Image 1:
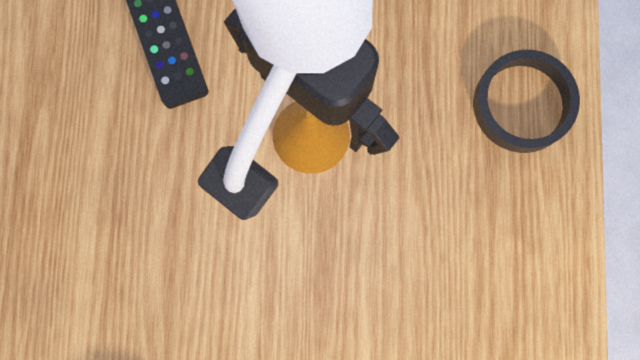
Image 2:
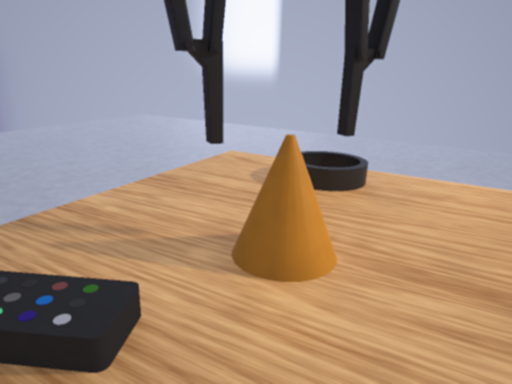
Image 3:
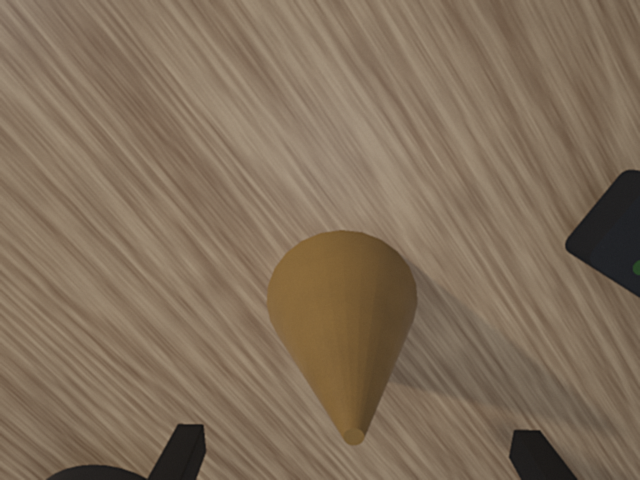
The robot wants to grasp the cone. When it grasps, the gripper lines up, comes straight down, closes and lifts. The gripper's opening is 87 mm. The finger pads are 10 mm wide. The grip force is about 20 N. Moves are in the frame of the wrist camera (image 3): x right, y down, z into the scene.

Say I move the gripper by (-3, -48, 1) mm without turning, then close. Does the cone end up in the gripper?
No.

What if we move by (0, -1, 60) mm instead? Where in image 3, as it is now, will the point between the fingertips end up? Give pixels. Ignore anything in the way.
(344, 367)

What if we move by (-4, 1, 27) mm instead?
(338, 403)

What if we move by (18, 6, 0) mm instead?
(420, 461)

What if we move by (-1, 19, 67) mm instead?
(341, 406)

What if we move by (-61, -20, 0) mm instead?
(141, 371)

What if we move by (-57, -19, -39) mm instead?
(66, 449)

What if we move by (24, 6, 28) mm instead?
(415, 416)
